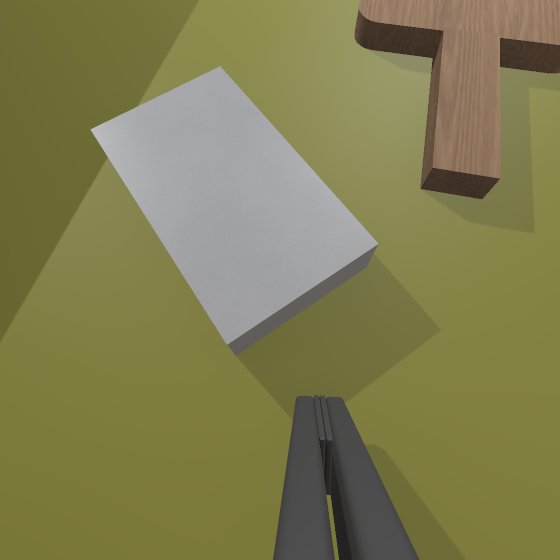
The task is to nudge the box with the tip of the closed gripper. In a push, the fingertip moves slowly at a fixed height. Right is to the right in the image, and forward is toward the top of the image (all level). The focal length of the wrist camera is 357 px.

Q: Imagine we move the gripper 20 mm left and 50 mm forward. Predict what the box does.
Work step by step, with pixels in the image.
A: The push goes from (318, 418) to (260, 276).
In the image, it goes mostly up.
The center of mass is at (227, 198). Projected to the push's height, it's at (228, 202).
The push's line passes through the center of mass.
Pushing up, through the center of mass, slides it with almost no turn.
Answer: It slides along with almost no turn.
